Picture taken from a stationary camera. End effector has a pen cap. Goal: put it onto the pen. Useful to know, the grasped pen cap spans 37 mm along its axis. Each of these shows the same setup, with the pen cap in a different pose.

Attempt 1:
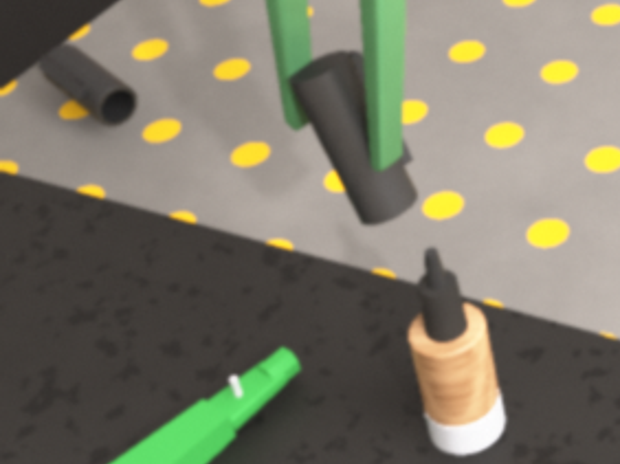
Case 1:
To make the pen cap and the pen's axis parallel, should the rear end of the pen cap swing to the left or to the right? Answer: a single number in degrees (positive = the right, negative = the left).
13

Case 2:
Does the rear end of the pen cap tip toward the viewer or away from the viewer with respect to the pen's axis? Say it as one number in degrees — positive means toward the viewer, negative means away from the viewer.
-17

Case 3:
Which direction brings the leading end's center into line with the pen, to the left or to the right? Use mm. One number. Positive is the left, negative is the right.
-6.9
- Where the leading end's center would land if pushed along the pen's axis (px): (399, 251)

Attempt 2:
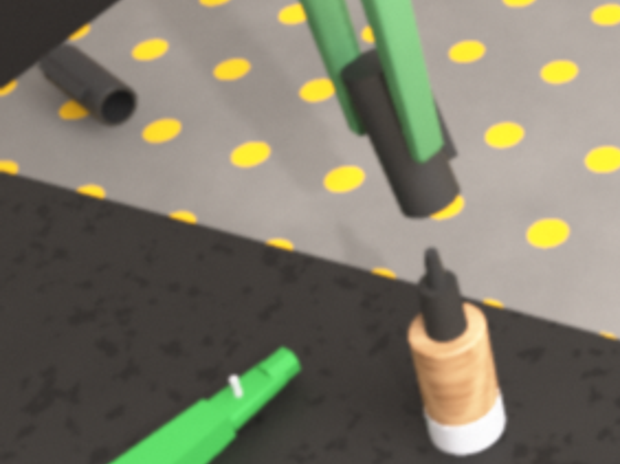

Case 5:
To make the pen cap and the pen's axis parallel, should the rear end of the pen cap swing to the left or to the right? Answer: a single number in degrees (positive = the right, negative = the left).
10

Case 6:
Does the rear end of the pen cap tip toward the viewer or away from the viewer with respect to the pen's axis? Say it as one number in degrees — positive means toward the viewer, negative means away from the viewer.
-10

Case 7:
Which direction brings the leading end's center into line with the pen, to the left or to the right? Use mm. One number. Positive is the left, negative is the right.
2.4
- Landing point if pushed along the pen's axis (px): (440, 244)

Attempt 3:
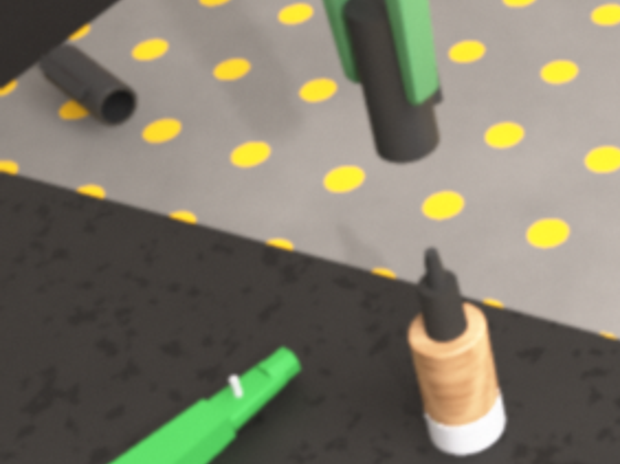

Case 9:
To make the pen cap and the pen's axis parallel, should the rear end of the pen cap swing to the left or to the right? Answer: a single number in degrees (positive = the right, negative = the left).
0

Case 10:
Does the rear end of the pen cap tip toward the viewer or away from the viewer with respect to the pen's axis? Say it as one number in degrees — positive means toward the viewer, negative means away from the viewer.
0

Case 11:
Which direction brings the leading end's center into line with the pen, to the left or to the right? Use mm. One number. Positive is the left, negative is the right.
0.0
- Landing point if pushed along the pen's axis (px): (430, 251)

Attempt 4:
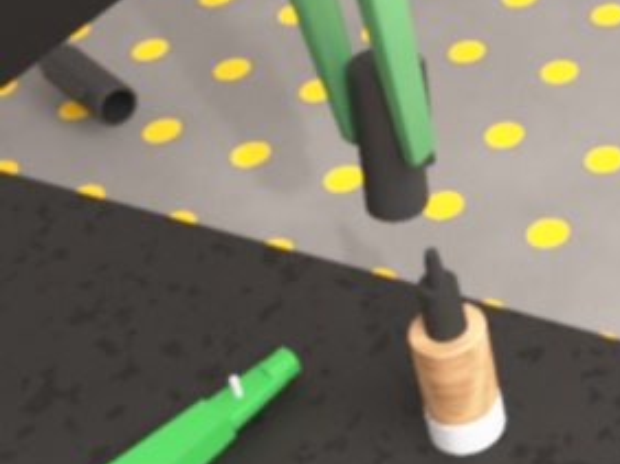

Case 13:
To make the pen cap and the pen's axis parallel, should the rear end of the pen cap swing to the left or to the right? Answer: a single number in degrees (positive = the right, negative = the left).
-5

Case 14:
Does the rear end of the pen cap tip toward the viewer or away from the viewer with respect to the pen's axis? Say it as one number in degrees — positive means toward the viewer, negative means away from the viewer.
-1

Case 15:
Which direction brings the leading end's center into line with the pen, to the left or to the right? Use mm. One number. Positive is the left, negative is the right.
-4.9
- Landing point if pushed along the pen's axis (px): (410, 260)

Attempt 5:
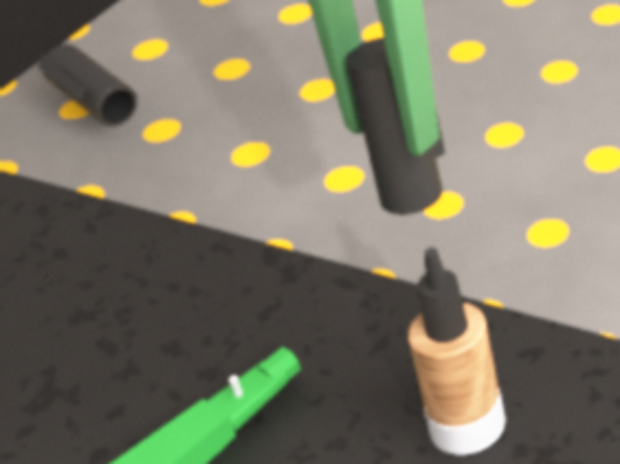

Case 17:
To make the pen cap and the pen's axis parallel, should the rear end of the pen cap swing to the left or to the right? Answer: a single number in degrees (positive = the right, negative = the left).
1

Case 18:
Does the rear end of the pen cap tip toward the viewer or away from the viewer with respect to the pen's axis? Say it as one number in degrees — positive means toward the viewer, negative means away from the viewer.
-6

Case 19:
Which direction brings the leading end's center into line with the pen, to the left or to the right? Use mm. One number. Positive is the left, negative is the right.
-1.6
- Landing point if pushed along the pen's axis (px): (424, 257)

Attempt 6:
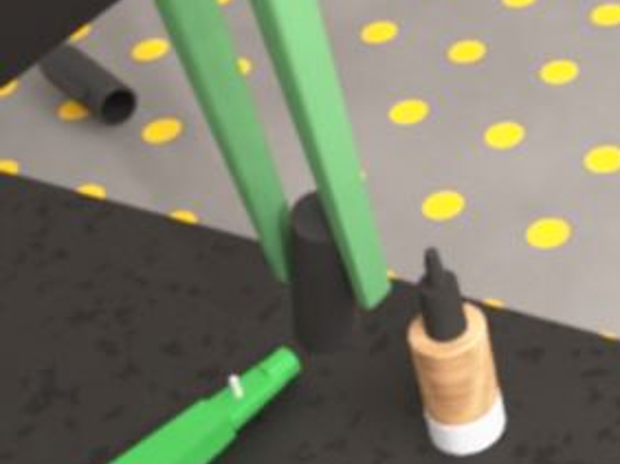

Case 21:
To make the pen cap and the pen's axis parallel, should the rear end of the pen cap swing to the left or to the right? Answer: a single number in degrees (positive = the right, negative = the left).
-9

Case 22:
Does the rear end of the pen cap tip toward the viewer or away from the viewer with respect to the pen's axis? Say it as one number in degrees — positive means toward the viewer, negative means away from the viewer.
12

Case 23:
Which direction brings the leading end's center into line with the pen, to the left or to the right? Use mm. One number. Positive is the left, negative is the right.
-25.9
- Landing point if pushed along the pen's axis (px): (327, 335)

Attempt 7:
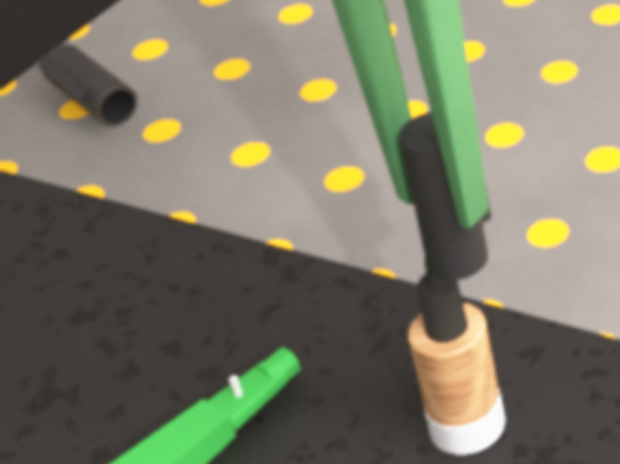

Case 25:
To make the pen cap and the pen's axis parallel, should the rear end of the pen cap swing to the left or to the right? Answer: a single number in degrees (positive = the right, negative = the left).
0

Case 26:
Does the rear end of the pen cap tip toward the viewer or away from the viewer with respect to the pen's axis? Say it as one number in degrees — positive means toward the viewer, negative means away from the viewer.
0

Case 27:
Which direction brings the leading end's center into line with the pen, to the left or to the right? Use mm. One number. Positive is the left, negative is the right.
5.6
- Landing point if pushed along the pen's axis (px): (457, 260)

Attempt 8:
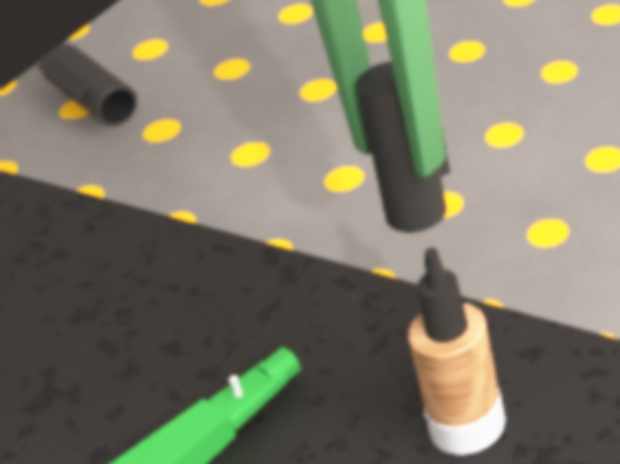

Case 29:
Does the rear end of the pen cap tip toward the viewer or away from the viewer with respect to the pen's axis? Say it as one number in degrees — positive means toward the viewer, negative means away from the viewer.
-3

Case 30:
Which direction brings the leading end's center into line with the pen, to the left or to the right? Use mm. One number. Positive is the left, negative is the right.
-1.3
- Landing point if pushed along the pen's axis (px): (422, 242)
